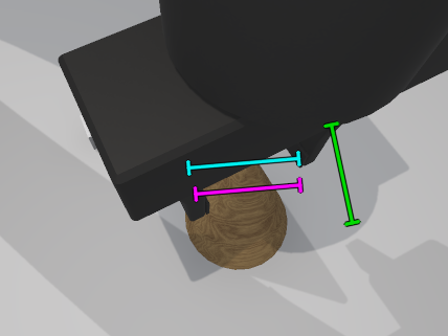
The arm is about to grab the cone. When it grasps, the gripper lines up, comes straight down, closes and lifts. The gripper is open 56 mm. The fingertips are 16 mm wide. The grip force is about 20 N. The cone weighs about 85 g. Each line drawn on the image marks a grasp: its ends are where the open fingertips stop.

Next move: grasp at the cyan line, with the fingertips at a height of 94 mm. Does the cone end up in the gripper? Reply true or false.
true
